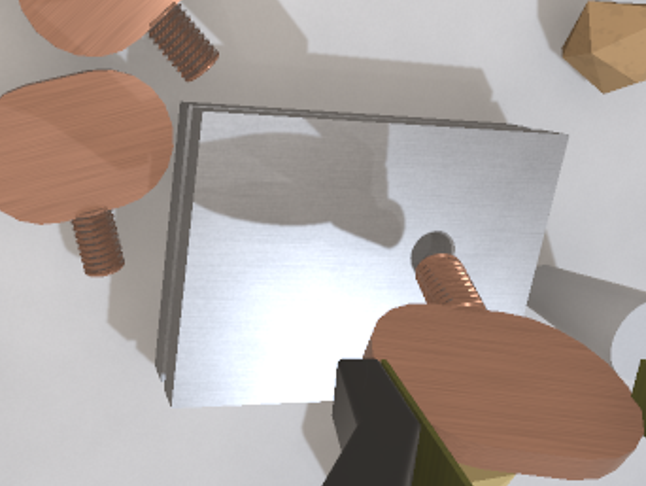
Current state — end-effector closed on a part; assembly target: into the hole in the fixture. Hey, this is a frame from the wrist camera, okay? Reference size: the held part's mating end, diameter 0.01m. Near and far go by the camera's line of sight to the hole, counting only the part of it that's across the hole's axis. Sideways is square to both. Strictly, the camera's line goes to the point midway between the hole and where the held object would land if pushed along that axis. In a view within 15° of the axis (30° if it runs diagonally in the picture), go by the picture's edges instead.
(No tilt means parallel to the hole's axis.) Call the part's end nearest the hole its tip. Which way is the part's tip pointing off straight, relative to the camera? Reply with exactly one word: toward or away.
away

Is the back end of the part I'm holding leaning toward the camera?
Yes.

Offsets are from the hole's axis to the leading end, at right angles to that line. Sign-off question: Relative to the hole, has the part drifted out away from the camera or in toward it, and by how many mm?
In toward the camera, 5.6 mm

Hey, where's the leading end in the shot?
(438, 269)

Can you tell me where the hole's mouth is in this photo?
(432, 254)

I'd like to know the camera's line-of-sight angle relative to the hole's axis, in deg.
42°

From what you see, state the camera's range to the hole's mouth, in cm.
15.4 cm

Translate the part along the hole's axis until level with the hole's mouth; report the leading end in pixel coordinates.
(410, 253)

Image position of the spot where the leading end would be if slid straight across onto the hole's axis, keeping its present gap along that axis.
(462, 270)
